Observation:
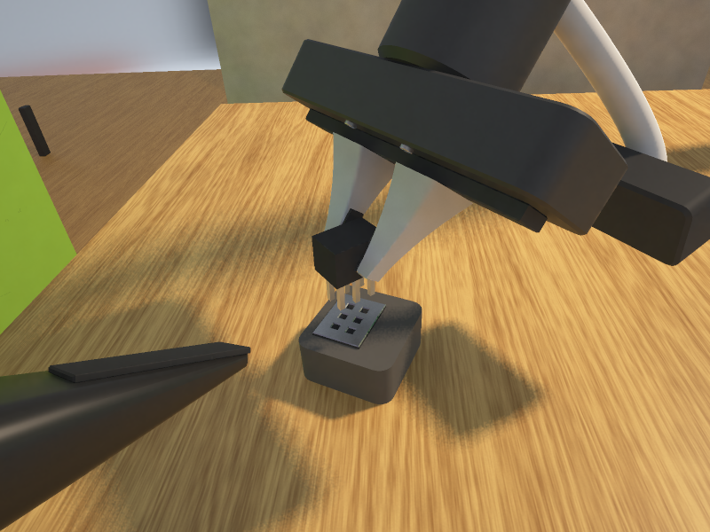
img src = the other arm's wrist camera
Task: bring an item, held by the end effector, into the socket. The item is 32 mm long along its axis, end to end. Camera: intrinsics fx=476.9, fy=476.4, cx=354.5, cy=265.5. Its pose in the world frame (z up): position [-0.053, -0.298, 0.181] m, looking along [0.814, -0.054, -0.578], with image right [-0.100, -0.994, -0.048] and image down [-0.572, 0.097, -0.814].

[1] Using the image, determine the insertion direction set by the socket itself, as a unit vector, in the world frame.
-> [0.00, 0.00, -1.00]
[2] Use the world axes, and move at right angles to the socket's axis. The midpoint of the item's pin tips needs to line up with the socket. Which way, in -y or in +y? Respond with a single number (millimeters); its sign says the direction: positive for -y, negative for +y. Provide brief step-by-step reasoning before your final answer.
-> Move right ≈ -1.1 mm, along [-0.05, -1.00, 0.00]
Move away from the camera ≈ 11.9 mm, along [1.00, -0.05, 0.00]
y: -1.1 × -1.0 + 11.9 × -0.05 = 0.5 mm
Final answer: -0.5
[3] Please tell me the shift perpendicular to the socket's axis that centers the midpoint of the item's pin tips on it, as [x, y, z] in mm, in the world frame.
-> [11.9, 0.5, 0.0]
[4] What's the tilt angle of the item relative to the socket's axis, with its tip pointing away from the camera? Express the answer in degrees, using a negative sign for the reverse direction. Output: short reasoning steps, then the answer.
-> If it were straight, the item would be seen about 51° from end-on
It's seen about 50° from end-on
Its upper end leans 51 - 50 = 1° towards the camera, so its tip points away from the camera
Final answer: 1
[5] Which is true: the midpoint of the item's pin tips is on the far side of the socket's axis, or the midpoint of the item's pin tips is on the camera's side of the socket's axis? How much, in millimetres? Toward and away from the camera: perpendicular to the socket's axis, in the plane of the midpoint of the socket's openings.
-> Camera's side, 11.9 mm
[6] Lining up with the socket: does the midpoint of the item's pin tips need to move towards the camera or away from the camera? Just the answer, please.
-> Away
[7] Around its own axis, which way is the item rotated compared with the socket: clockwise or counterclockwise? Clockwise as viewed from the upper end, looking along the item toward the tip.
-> Clockwise
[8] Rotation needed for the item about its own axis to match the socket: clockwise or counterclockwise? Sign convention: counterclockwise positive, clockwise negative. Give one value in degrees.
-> 29
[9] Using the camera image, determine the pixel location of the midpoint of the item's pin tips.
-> [351, 296]
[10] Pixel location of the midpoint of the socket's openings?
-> [350, 317]
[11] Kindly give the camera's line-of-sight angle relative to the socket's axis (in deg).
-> 49 degrees
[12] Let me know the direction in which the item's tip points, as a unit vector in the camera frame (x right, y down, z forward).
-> [0.02, 0.81, 0.59]
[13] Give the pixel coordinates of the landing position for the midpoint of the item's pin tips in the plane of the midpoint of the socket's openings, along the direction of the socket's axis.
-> [353, 334]
